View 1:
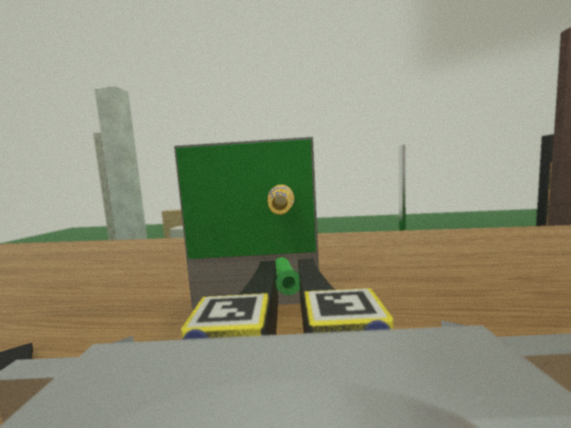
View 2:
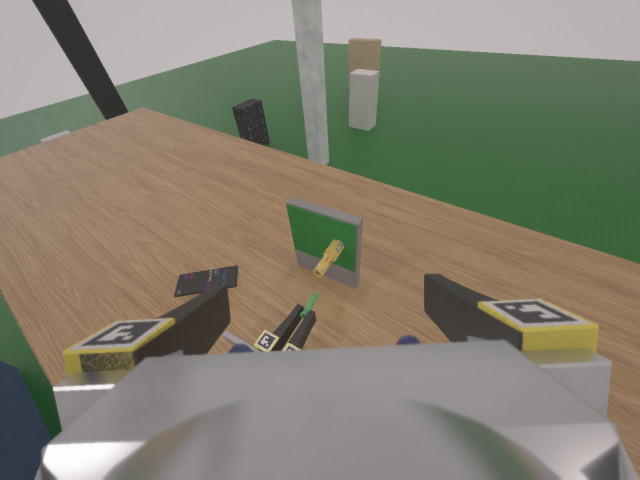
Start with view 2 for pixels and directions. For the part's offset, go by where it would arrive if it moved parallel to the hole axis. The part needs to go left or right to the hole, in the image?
Left

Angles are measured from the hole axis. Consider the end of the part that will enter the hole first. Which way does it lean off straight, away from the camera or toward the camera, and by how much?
Away from the camera, 6.0°

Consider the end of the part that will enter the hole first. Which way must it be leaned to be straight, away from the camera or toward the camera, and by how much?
Toward the camera, 6.0°

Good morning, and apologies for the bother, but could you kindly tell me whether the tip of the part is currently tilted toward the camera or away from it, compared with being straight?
Away

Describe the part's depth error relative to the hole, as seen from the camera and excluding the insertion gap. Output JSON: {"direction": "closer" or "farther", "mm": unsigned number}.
{"direction": "farther", "mm": 26.7}

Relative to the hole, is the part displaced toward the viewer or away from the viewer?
Away from the viewer

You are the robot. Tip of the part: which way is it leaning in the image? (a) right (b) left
b

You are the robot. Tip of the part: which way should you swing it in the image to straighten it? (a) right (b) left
a

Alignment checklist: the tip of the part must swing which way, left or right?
right
